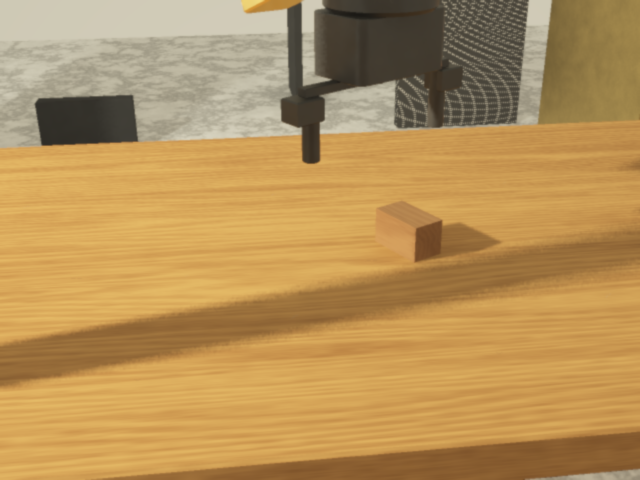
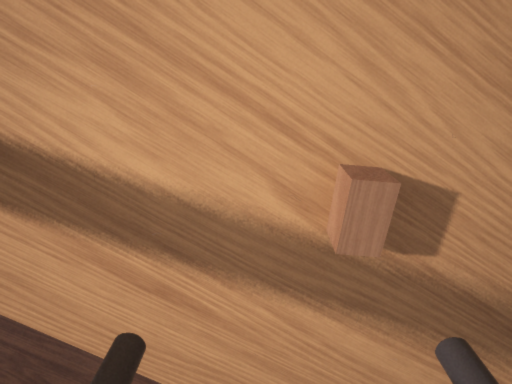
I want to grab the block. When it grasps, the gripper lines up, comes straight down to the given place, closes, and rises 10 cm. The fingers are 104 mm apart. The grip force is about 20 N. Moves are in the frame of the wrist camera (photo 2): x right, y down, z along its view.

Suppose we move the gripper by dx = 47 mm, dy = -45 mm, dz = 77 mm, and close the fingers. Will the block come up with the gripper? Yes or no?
Yes

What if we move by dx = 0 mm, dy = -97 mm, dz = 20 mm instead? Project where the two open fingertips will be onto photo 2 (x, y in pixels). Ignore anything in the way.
[163, 96] and [406, 95]

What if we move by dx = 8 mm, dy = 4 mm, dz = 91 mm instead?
[208, 280] and [364, 281]
